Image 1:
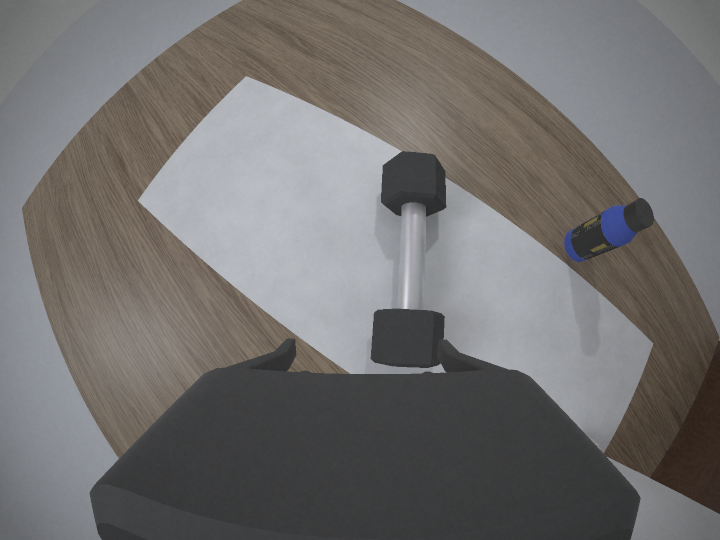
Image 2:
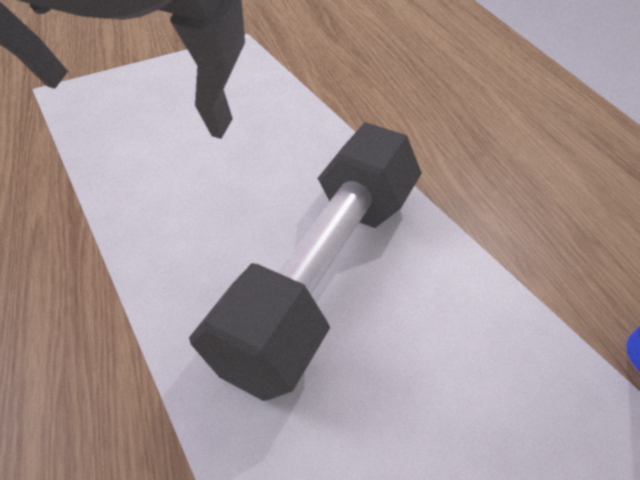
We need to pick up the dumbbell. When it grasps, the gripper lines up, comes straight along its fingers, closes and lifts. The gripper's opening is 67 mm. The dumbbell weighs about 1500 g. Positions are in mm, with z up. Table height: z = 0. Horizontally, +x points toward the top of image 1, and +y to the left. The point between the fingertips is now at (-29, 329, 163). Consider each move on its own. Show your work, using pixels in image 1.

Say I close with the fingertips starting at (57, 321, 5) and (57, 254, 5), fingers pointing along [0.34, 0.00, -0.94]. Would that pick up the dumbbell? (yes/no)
Open fingertips: (374, 252) and (440, 252)
Their height above the table: 5 mm
Way in: clear.
The fingers overlap it by 38 mm from their tips.
Width at the pads: 19 mm
Once gripped, the pads press on it about 25° from head-on.
Weight: about 1500 g
Center of mass: (412, 257)
The pads can hold that.
Answer: yes

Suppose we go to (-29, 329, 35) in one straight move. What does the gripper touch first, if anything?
Path of the gripper's tip: (366, 349) to (366, 341)
Height above the table: 163 mm to 35 mm
After 106 mm, a finger hits the dumbbell at (409, 347).
Answer: The dumbbell
